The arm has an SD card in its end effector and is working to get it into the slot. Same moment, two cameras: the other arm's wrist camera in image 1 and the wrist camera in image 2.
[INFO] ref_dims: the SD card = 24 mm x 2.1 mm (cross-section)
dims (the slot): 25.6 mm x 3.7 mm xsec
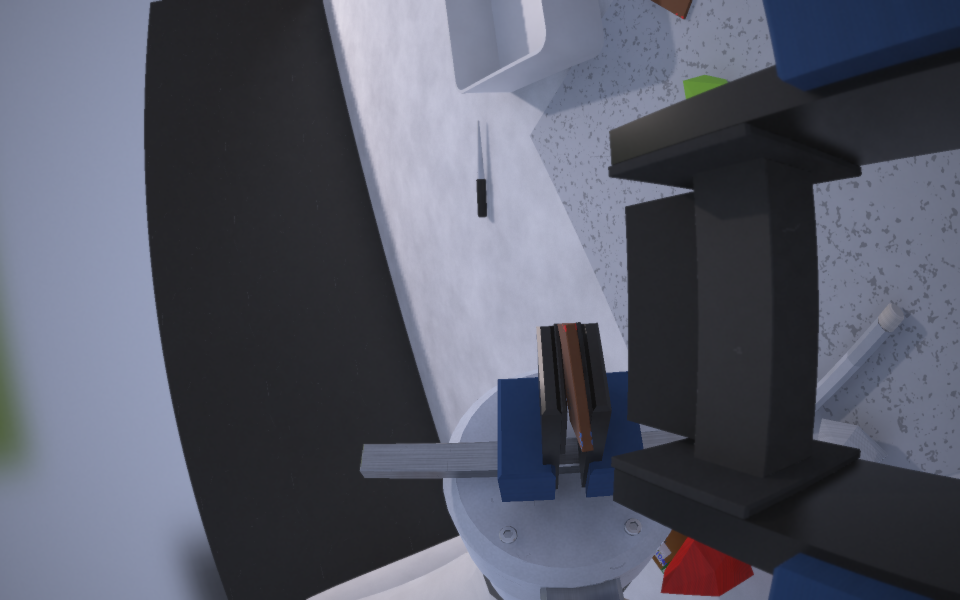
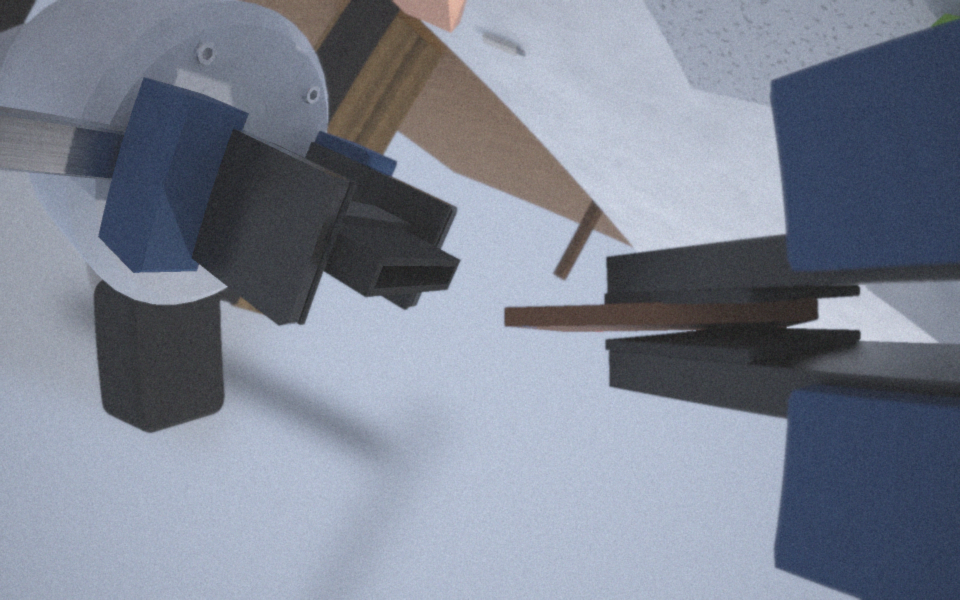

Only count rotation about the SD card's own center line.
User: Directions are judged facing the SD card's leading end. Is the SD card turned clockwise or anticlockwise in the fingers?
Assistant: Anticlockwise
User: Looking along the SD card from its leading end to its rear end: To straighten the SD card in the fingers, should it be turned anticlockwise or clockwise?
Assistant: Clockwise
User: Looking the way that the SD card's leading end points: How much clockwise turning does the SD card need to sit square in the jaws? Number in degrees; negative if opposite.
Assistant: -5.4
